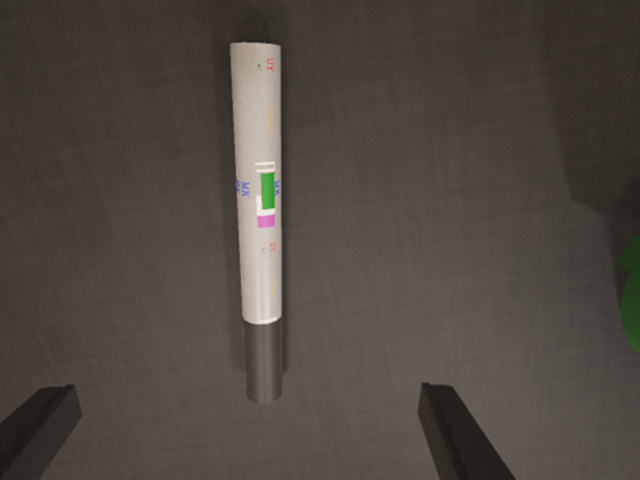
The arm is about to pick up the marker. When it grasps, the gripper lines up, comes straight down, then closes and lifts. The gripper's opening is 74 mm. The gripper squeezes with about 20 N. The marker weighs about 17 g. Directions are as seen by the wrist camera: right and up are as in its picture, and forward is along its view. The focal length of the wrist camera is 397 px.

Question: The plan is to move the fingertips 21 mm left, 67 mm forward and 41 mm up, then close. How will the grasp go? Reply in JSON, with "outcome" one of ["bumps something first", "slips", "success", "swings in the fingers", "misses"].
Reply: {"outcome": "success"}

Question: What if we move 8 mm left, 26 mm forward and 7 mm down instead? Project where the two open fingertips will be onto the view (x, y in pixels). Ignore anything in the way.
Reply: [107, 387] and [369, 385]

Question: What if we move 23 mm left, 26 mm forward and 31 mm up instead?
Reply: [54, 251] and [316, 252]
